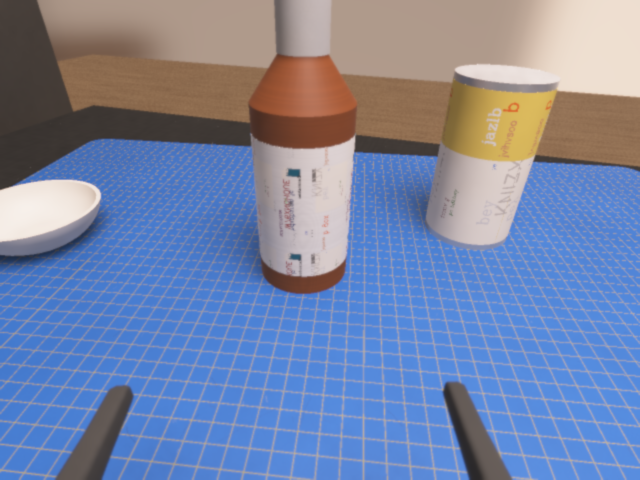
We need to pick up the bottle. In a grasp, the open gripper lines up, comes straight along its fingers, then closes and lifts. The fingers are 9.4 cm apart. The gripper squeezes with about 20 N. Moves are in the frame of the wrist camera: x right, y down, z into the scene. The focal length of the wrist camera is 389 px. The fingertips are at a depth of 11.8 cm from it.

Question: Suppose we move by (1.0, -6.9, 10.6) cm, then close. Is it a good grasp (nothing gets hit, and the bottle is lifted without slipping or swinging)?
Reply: No.

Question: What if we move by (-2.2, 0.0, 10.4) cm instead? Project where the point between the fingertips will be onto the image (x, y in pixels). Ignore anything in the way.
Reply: (265, 319)

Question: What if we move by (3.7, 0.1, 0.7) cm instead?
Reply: (407, 385)
